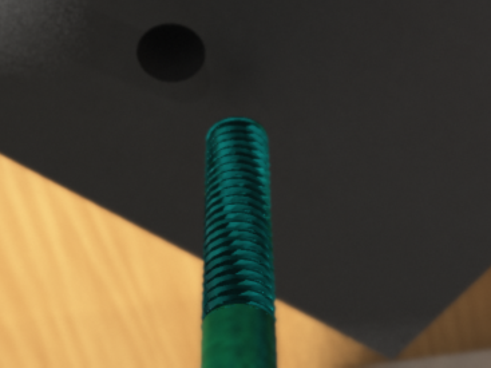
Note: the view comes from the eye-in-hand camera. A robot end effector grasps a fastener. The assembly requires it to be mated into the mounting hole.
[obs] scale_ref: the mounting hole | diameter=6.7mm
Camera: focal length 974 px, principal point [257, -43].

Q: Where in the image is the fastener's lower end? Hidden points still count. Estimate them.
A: [237, 137]

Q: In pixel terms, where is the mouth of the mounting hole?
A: [171, 53]

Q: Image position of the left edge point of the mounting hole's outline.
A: [136, 51]

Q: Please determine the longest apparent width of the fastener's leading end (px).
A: 61 px

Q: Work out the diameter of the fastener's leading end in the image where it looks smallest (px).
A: 43 px

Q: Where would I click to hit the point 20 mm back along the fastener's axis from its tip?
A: [238, 321]

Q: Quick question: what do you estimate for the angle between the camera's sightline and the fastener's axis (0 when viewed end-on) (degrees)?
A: 45 degrees

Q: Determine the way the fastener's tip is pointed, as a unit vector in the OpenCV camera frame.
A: [-0.02, -0.57, 0.82]

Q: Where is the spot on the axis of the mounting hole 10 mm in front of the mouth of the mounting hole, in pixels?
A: [164, 113]

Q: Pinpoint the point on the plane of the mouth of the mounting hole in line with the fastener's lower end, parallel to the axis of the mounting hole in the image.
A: [237, 106]

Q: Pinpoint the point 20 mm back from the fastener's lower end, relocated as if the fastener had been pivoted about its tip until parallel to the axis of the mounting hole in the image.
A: [236, 294]

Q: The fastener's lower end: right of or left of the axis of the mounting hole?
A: right

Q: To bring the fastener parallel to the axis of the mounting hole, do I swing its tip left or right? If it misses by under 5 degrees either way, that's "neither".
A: neither

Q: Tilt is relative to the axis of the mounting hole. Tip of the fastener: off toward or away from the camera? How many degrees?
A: Toward, 9°

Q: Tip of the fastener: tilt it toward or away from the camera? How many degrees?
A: Away, 9°

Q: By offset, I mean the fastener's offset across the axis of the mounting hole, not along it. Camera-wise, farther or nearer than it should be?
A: Farther

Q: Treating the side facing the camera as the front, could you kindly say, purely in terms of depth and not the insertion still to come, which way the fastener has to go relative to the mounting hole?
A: Toward the front
